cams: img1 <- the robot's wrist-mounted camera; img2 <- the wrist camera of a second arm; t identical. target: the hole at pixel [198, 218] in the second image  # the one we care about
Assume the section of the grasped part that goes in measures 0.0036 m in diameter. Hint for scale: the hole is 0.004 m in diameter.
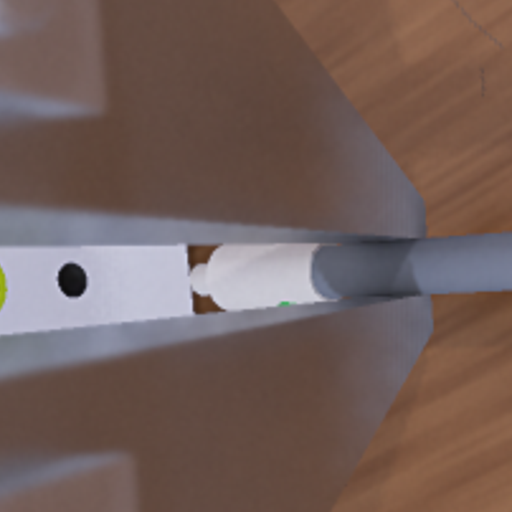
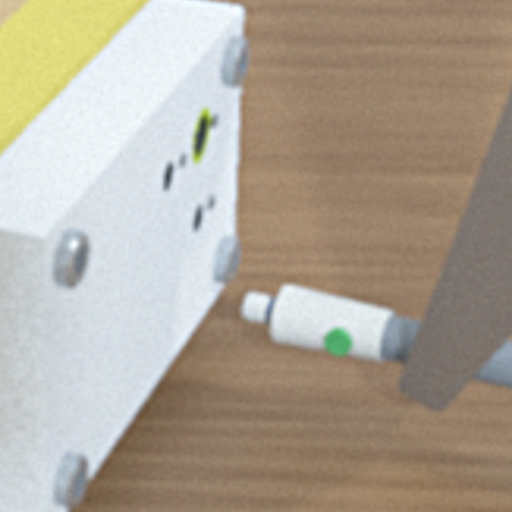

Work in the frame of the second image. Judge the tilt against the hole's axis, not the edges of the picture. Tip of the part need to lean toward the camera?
Yes

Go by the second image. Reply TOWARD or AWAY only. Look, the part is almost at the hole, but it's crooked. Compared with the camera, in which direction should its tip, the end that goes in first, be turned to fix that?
TOWARD

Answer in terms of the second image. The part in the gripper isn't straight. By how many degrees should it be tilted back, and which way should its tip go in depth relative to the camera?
2.6°, tip toward the camera

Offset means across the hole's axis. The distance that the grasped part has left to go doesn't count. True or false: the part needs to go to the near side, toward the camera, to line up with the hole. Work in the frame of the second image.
True

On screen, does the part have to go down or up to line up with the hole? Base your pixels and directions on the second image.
Up

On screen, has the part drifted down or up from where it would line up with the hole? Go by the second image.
Down

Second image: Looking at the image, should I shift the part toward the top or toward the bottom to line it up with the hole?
Shift it toward the top of the image.
